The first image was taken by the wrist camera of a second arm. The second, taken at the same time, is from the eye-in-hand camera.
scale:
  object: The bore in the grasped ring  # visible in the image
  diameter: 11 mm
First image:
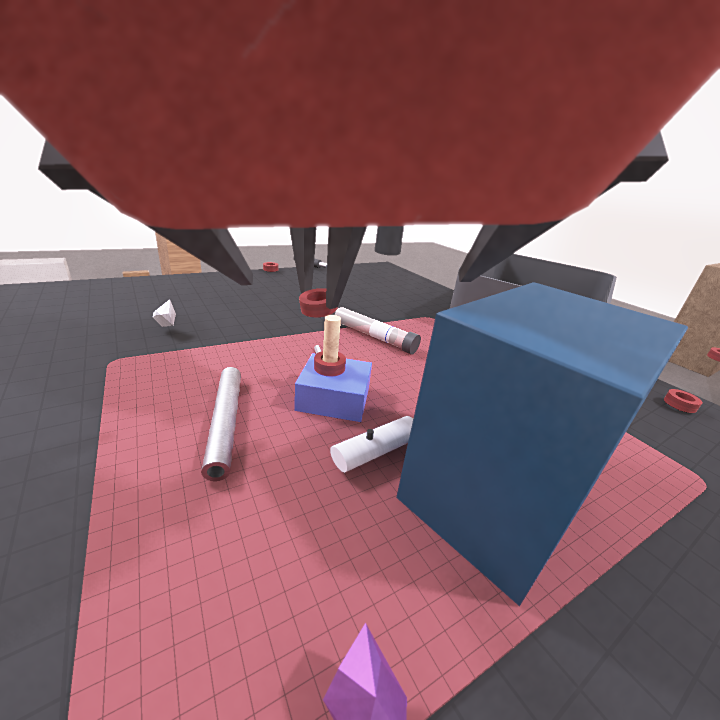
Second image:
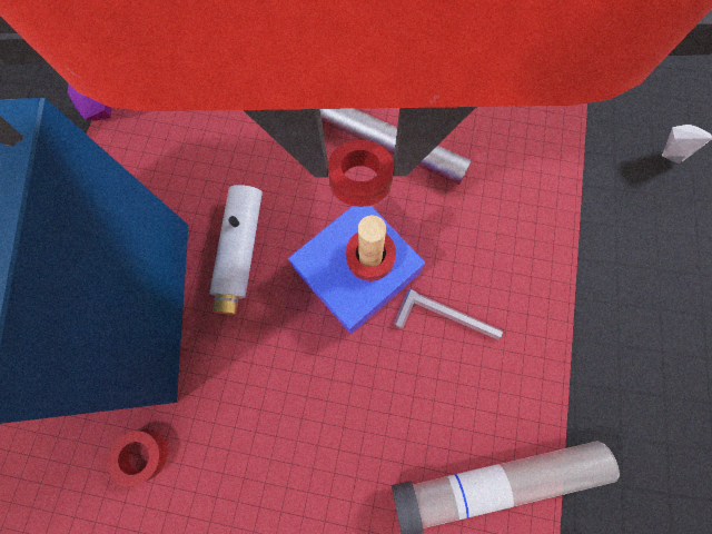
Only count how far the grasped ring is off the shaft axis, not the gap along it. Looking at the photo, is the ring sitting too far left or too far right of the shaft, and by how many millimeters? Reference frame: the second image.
Too far left, 4 mm

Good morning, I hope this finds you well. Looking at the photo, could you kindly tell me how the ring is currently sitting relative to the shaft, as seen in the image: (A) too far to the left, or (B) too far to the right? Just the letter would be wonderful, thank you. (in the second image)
A

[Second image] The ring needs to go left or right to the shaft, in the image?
Right

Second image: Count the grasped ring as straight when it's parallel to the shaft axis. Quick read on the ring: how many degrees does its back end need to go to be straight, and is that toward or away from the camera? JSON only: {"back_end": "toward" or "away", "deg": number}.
{"back_end": "toward", "deg": 11}

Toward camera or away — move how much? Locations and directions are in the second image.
12 mm toward the camera.
